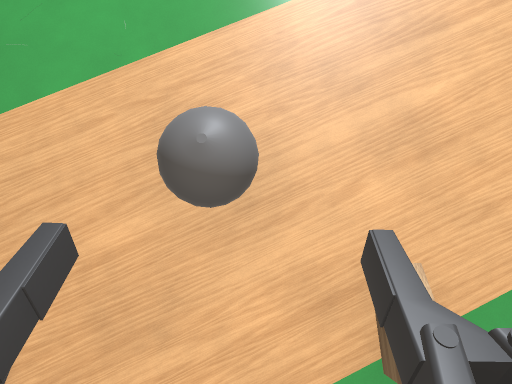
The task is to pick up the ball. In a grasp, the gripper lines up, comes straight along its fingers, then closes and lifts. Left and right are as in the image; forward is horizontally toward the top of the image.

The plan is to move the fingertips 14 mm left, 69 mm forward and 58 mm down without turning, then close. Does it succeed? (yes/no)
no
